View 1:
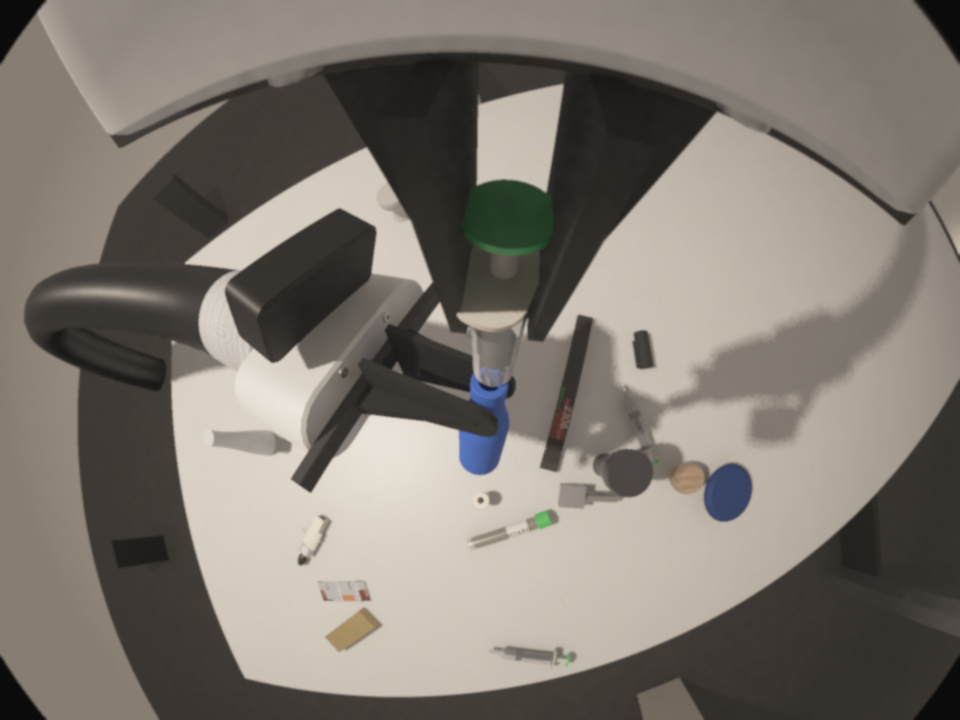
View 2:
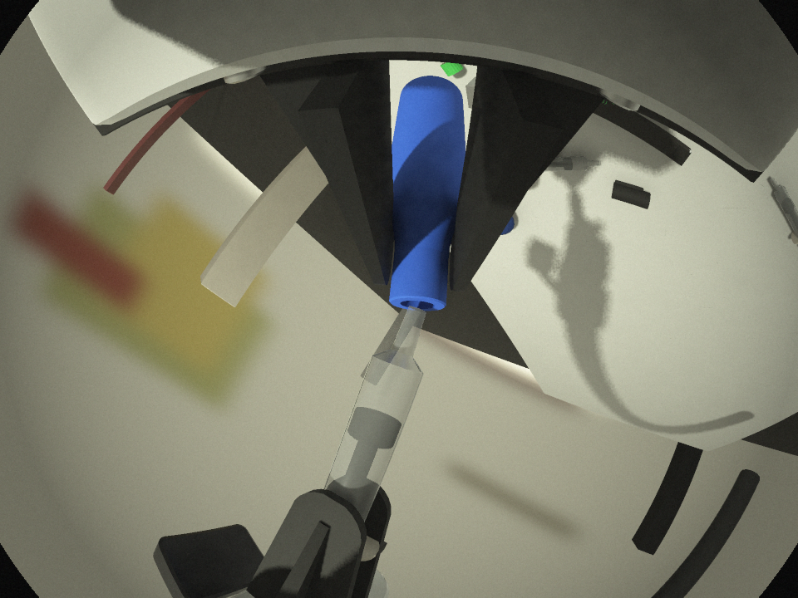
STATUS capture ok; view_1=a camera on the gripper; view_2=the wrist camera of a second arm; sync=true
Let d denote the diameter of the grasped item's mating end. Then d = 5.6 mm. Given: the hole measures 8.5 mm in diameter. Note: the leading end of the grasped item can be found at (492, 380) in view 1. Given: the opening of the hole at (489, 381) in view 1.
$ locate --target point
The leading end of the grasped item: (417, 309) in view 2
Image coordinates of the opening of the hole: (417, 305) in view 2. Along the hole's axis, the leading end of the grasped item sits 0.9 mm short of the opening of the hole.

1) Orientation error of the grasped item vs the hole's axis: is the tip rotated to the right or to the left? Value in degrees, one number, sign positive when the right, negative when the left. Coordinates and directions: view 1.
1

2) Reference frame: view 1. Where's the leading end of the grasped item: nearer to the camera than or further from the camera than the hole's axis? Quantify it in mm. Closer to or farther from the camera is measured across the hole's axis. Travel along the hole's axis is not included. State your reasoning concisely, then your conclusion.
View 1: tip at (492, 380), hole at (489, 381)
View 2: tip at (417, 309), hole at (417, 305)
Let g be the gap along the axis, d the offset away from view 1's camera, and s the offset to the right in view 1
s ≈ 0.8 mm
In view 1 it looks 0.4 mm out along the axis: 0.54 g + 0.84 d = 0.4
In view 2 it looks 1.1 mm out along the axis: 0.97 g - 0.06 d + 0.22 s = 1.1
Solving: g = 0.9 mm, d = -0.1 mm
So: nearer, 0.1 mm

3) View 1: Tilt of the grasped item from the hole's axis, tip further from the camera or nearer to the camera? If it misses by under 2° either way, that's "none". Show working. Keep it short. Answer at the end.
If it were straight, the grasped item would be seen about 33° from end-on
It's seen about 18° from end-on
Its tail end leans 33 - 18 = 15° nearer to the camera, so its tip points further from the camera
So: further
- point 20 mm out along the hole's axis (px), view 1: (494, 348)
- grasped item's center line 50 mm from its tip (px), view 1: (499, 313)
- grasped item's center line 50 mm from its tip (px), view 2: (351, 488)
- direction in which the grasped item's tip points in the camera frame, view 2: [0.34, -0.93, 0.16]
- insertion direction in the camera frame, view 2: [0.10, -0.97, 0.24]
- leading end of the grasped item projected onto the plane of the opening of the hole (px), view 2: (417, 305)
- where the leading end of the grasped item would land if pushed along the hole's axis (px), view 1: (491, 382)

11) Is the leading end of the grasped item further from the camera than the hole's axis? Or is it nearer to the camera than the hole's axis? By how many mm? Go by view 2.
further, 0.8 mm

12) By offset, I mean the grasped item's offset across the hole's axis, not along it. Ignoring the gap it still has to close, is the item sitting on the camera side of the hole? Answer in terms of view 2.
No

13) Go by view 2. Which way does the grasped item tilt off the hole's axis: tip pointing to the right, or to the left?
right

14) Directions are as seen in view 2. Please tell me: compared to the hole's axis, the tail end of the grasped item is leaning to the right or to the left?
left
